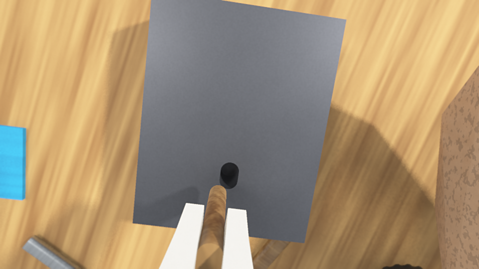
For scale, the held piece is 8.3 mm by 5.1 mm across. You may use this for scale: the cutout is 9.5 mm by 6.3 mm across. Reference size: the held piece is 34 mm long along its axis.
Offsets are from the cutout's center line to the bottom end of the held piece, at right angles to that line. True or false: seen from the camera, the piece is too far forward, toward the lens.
False
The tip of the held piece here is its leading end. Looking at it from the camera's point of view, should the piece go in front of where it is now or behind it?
front
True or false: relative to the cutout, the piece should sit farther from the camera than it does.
False
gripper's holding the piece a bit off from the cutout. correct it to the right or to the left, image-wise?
to the right
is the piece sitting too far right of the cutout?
no
